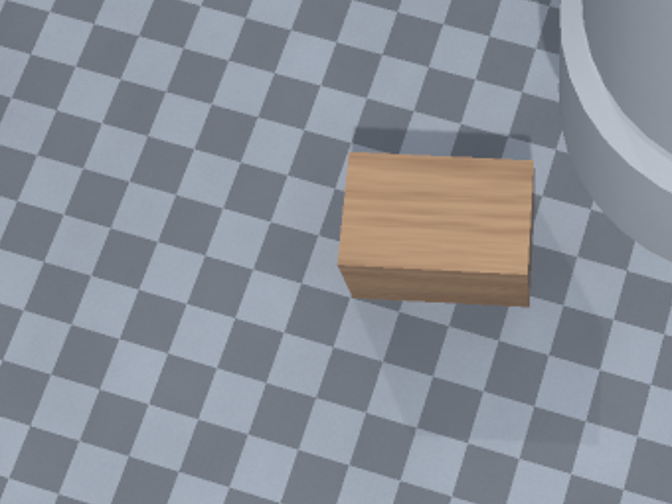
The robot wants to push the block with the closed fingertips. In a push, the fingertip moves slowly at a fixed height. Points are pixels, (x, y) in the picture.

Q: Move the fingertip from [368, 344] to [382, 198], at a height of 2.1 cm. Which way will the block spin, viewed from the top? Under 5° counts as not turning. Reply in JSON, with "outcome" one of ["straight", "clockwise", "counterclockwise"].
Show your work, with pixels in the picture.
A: In the picture, it goes mostly up.
The center of mass is at [441, 231].
The push's line passes left of the center of mass.
Pushing up, left of the center of mass, turns it clockwise.
Answer: {"outcome": "clockwise"}
